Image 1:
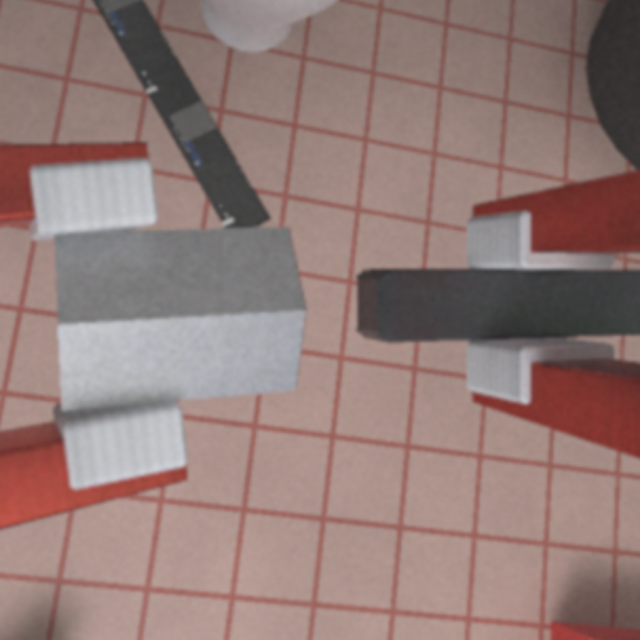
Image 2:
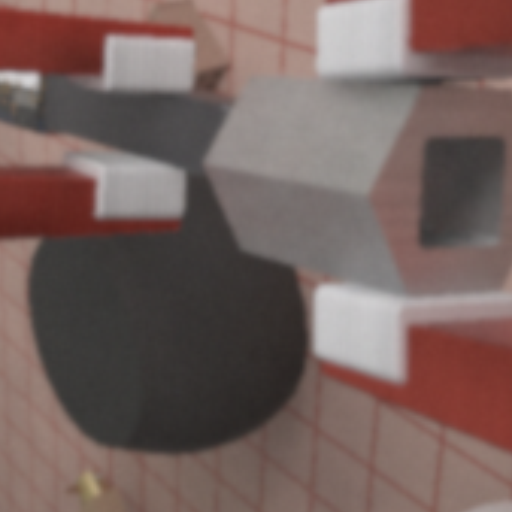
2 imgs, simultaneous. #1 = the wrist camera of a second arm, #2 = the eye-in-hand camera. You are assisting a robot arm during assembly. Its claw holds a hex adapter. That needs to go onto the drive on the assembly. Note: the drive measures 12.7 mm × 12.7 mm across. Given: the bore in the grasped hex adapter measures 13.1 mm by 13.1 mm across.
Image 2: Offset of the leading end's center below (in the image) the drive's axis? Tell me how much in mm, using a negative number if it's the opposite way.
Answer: 1.6
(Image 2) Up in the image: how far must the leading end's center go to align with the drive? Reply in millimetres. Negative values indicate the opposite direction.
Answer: 1.6
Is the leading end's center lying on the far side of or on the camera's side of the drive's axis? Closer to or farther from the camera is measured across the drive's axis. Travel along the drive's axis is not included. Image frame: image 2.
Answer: camera's side
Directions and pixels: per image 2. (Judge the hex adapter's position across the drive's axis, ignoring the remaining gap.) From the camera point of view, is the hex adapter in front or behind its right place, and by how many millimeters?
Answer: In front, 7.3 mm
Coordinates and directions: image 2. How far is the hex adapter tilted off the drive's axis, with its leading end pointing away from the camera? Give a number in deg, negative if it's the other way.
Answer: -1
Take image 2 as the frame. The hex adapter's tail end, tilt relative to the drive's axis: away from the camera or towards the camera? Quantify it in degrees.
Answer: away, 1°
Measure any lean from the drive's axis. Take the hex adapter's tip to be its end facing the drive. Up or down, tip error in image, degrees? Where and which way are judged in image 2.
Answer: Down 3°
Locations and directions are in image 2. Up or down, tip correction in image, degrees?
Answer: Up 3°
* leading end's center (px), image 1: (280, 306)
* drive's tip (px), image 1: (366, 304)
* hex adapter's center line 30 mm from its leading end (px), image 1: (87, 317)
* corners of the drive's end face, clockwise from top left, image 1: (354, 274), (378, 275), (378, 336), (354, 332)
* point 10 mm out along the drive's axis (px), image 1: (312, 305)
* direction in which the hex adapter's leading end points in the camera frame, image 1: [0.96, -0.04, 0.28]
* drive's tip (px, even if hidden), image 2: (259, 144)
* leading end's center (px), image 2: (285, 162)
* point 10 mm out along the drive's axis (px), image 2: (295, 153)
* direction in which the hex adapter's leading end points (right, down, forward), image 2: [-0.43, -0.08, 0.90]
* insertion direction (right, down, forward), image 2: [-0.40, -0.12, 0.91]
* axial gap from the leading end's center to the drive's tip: 18.1 mm
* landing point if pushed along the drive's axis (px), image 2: (219, 145)
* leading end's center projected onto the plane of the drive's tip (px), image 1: (384, 305)
